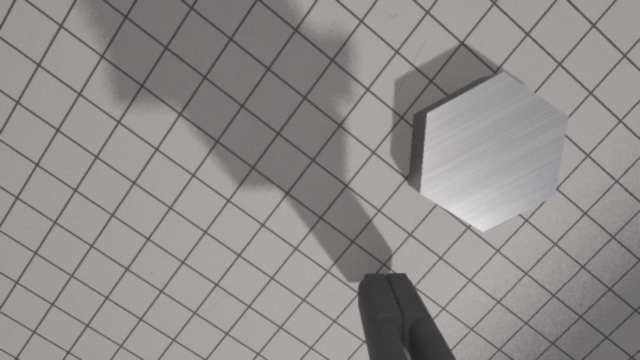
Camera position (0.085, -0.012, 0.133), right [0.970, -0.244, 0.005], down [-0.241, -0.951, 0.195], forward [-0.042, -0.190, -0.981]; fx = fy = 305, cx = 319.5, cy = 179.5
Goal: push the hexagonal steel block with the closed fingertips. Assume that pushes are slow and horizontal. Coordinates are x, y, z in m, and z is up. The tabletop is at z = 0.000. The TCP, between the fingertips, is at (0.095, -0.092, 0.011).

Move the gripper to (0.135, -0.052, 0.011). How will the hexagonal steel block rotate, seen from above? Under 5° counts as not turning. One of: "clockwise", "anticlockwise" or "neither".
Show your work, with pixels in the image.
The push goes from (384, 293) to (459, 186).
In the image, it goes mostly up.
The center of mass is at (481, 153). Projected to the push's height, it's at (485, 154).
The push's line passes through the center of mass.
Pushing up, through the center of mass, slides it with almost no turn.
Answer: neither

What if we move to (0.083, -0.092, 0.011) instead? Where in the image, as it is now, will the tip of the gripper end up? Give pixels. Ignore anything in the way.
(357, 300)
